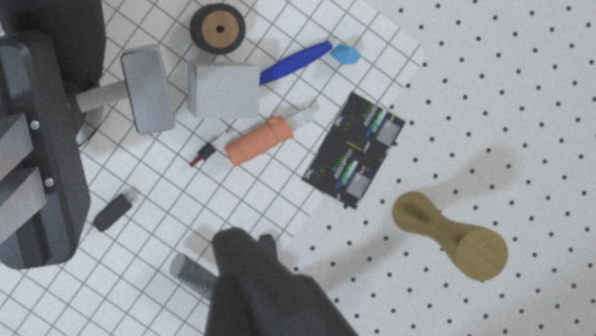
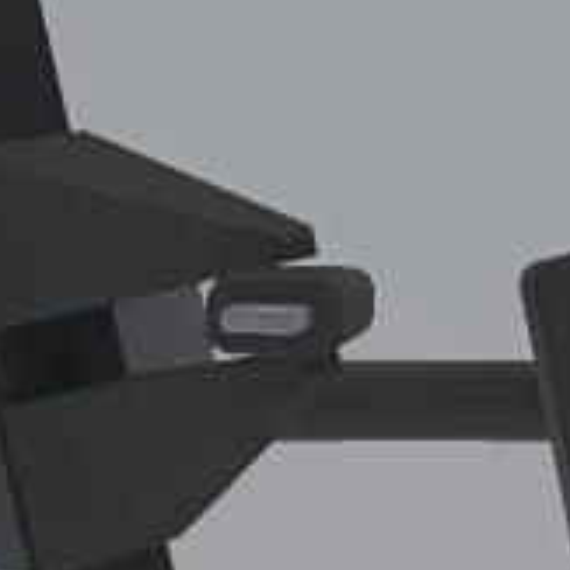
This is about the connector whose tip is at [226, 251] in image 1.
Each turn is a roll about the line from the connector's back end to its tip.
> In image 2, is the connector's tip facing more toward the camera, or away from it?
Toward
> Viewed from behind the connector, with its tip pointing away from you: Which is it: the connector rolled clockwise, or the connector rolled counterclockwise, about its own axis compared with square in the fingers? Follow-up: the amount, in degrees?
Counterclockwise, 14 degrees
